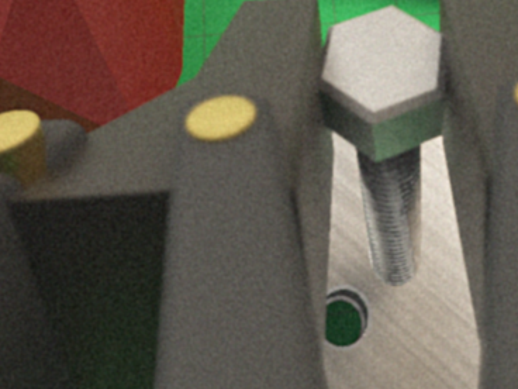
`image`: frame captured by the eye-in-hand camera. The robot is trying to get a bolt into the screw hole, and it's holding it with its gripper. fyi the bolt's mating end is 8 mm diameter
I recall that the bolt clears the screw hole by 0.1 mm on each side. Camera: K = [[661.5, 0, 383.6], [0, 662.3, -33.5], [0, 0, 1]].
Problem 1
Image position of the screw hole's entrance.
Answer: [343, 317]

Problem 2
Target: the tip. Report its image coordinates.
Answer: [395, 260]

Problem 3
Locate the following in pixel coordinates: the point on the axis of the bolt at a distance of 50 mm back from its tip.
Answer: [384, 75]

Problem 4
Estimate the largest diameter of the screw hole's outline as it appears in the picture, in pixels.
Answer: 58 px

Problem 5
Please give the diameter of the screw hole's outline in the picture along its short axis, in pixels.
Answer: 51 px

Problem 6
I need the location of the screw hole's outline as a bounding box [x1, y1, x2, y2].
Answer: [317, 288, 369, 346]

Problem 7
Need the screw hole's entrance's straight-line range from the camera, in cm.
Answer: 11.9 cm

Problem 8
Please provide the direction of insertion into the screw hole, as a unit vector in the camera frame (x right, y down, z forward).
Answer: [-0.09, 0.53, 0.85]

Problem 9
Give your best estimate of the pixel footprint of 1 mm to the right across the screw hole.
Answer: 6.3

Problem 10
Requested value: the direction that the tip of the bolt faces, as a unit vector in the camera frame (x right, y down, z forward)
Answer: [0.04, 0.69, 0.72]

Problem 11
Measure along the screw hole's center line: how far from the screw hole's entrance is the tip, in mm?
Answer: Hard to tell from nearly end-on: probably 1 to 14 mm. A look from the side would help.

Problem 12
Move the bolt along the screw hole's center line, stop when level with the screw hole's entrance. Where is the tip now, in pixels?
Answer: [391, 267]

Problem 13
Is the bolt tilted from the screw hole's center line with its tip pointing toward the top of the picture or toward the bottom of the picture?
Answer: down

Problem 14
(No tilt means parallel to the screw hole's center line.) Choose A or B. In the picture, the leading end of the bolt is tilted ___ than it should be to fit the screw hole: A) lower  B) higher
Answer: A

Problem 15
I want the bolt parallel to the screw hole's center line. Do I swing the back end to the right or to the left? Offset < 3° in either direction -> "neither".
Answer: right

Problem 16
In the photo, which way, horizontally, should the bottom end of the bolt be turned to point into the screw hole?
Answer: Left

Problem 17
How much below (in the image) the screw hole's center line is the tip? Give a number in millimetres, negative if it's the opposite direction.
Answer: -7.4
